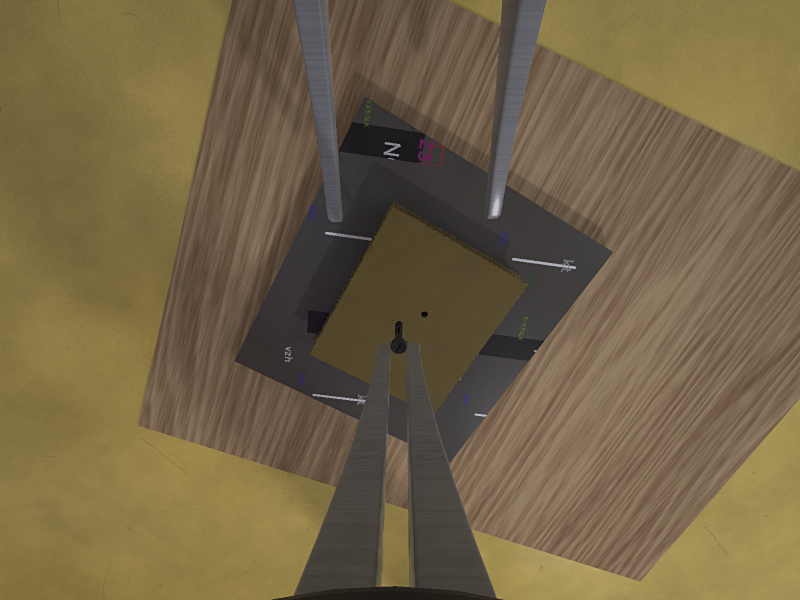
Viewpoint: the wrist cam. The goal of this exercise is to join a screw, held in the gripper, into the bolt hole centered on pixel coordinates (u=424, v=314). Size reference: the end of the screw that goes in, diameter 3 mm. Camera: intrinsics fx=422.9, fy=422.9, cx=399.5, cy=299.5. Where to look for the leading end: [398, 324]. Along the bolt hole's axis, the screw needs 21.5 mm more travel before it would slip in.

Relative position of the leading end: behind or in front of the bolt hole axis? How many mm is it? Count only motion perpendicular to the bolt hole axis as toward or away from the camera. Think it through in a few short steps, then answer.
Leading end at [398, 324], bolt hole at [424, 314]
Gap along the axis ≈ 21.5 mm
Pushed straight in, it lands at [399, 305]
Its miss has a component of 11.1 px toward the viewer
Scale that way ≈ 2.01 px/mm
Offset = 11.1 / 2.01 = 5.5 mm
=> 5.5 mm in front
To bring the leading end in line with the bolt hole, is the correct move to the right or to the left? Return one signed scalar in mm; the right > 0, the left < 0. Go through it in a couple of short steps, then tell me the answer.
Leading end at [398, 324], bolt hole at [424, 314]
Gap along the axis ≈ 21.5 mm
Pushed straight in, it lands at [399, 305]
Its miss has a component of 24.7 px to the left
Scale that way ≈ 2.17 px/mm
Offset = 24.7 / 2.17 = 11.4 mm
=> +11.4
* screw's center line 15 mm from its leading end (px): [398, 340]
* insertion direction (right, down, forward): [0.00, -0.36, 0.93]
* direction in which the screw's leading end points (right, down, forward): [0.00, -0.36, 0.93]
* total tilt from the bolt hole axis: 0°
